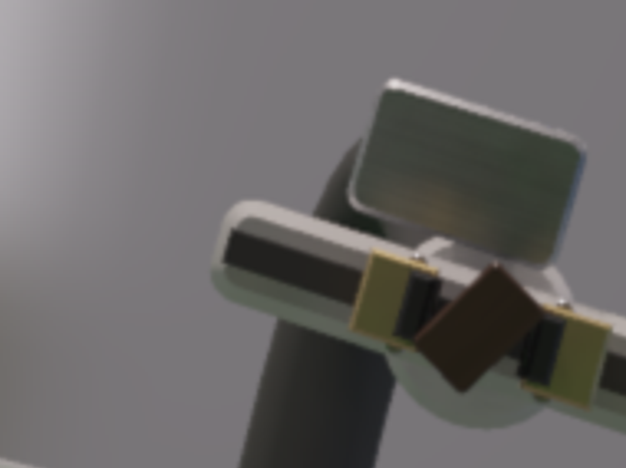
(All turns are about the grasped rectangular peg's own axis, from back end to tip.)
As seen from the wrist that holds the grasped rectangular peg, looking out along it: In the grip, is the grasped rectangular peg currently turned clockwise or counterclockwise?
counterclockwise
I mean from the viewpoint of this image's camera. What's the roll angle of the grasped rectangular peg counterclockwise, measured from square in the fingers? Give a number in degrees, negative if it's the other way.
-29
